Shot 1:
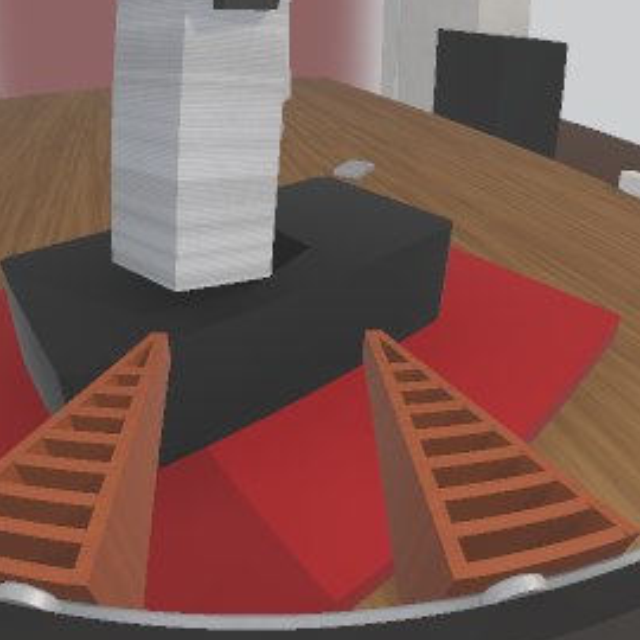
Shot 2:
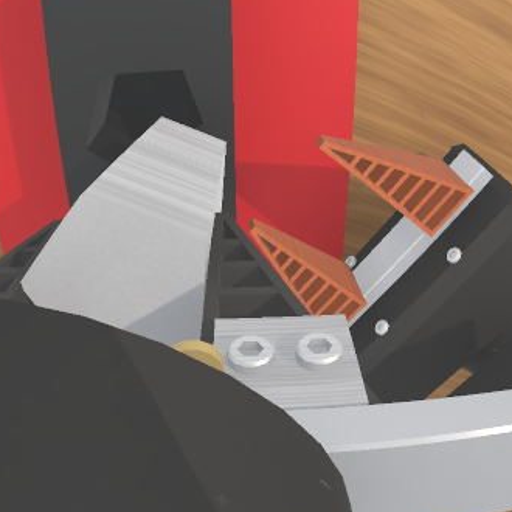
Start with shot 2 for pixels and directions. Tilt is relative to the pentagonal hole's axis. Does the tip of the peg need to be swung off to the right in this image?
No.
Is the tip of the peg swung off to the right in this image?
Yes.
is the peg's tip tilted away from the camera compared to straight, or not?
yes
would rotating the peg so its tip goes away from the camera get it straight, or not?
no
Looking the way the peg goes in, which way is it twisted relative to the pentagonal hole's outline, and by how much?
Clockwise, 24°
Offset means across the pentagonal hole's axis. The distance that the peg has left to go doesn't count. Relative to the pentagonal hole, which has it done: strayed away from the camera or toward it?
away
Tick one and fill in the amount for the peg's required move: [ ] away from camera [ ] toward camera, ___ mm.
Toward camera, 9.6 mm
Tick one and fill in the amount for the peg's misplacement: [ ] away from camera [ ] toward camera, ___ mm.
Away from camera, 9.6 mm
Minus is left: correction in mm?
-12.6 mm
